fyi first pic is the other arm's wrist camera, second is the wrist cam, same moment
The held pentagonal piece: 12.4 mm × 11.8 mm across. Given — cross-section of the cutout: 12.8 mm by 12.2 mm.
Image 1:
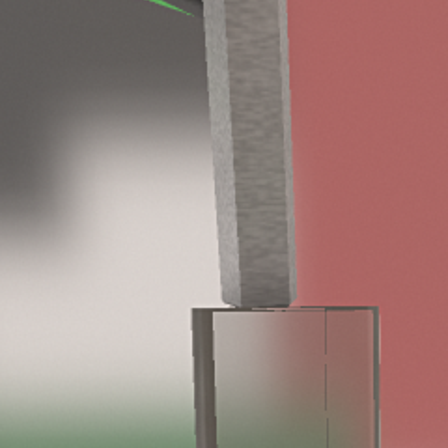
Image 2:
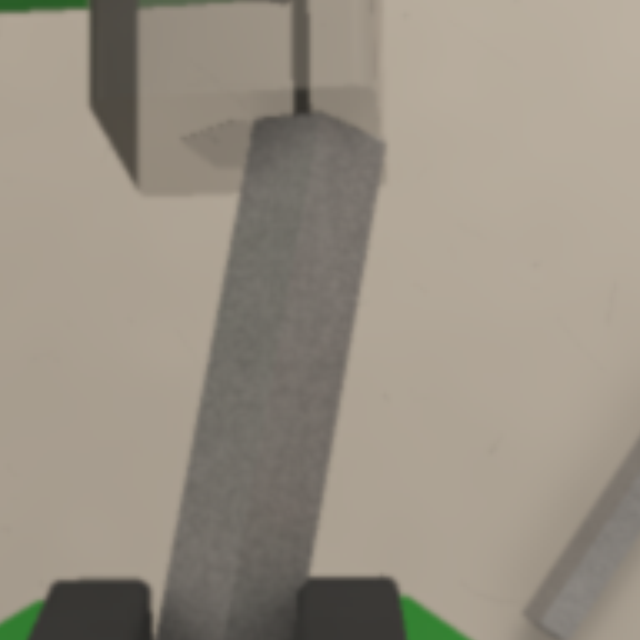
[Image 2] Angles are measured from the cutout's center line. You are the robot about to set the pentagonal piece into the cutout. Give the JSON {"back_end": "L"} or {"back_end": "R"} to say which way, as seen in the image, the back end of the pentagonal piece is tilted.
{"back_end": "L"}
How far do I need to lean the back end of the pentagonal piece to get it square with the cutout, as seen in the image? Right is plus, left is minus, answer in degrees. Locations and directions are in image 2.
11°
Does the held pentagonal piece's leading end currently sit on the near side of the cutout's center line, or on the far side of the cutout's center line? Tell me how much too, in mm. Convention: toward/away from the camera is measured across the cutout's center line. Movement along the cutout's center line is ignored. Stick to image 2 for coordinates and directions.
5.6 mm to the near side
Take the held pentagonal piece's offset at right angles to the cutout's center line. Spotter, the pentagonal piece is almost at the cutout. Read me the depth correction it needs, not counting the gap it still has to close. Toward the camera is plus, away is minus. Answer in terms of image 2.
-5.6 mm
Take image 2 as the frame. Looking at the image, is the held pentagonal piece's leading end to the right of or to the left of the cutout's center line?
Right
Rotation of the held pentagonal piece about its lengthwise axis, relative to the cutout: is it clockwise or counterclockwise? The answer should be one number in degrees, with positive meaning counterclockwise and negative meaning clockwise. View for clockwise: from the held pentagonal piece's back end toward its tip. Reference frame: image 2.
-6
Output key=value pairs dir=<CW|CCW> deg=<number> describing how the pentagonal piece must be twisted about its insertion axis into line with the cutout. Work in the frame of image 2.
dir=CCW deg=6
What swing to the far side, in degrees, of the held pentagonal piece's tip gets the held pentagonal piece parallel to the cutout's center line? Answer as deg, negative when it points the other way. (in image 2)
1
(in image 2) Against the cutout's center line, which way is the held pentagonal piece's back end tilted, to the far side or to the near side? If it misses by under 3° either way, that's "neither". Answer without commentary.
neither
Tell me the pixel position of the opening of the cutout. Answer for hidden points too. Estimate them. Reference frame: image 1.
(289, 309)
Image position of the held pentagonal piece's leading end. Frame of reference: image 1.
(261, 302)
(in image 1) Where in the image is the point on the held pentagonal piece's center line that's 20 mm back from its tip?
(255, 174)
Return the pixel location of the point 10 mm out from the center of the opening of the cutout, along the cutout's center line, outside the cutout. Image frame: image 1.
(288, 242)
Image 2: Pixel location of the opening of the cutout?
(247, 146)
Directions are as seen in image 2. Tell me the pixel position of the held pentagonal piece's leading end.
(320, 136)
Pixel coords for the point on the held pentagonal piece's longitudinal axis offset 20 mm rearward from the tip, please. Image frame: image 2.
(282, 342)
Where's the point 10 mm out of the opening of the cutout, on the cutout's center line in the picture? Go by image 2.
(249, 246)
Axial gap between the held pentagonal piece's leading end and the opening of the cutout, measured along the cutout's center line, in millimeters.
1.3 mm
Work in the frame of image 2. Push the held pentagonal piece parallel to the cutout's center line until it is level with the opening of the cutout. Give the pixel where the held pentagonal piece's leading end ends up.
(320, 123)
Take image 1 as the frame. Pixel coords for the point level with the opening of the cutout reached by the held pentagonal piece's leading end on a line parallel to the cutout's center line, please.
(261, 310)
